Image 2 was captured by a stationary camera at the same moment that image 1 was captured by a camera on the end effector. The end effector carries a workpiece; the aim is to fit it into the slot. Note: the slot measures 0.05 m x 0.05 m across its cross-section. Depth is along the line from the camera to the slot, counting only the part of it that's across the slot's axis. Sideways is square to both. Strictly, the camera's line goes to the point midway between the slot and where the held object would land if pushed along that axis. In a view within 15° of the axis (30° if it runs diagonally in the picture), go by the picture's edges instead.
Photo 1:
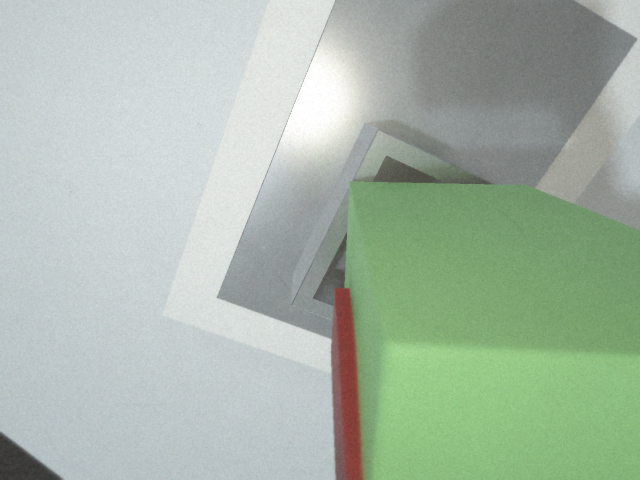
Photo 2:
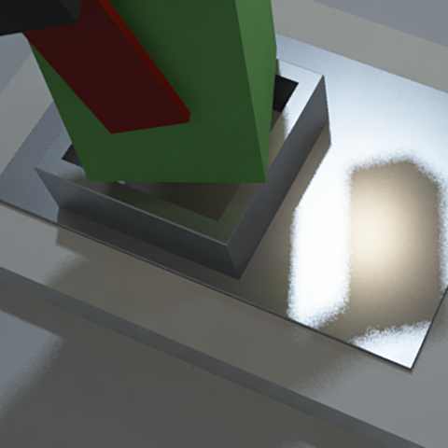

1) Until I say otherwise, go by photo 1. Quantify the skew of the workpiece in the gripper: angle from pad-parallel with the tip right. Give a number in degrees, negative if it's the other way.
3
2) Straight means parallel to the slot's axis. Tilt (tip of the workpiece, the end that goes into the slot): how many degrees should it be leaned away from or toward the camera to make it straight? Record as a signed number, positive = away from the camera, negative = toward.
-4°
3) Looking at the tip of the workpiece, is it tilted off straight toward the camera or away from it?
Away
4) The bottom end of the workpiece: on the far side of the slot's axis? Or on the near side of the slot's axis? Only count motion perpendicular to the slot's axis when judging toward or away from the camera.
near side
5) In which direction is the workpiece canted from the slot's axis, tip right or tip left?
right
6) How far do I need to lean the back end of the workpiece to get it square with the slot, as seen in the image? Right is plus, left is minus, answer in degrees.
3°
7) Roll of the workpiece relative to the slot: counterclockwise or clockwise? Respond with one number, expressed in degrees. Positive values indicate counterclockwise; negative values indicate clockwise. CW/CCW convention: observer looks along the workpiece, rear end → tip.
23
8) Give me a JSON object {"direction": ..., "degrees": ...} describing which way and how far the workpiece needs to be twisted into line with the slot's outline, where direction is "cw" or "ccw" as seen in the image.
{"direction": "cw", "degrees": 23}
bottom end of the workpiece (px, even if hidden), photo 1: (425, 261)
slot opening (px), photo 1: (418, 262)
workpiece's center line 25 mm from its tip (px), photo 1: (452, 306)
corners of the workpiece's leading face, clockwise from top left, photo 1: (351, 183), (522, 186), (490, 330), (344, 324)
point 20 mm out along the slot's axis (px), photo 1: (441, 296)
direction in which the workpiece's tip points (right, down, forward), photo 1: [0.06, -0.34, 0.94]
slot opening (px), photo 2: (182, 120)
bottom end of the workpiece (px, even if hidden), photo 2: (187, 113)
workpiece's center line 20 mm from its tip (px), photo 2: (175, 67)
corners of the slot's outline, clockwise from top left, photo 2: (150, 28), (299, 82), (218, 221), (60, 159)
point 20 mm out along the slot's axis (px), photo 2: (167, 78)
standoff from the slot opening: 4 mm
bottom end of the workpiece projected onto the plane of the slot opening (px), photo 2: (190, 121)
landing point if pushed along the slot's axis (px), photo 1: (421, 255)
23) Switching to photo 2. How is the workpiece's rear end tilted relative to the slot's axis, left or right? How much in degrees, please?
3° right
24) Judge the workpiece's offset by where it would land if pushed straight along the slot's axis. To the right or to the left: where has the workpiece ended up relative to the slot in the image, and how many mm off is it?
To the right, 2 mm
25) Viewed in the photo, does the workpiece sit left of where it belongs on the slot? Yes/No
No
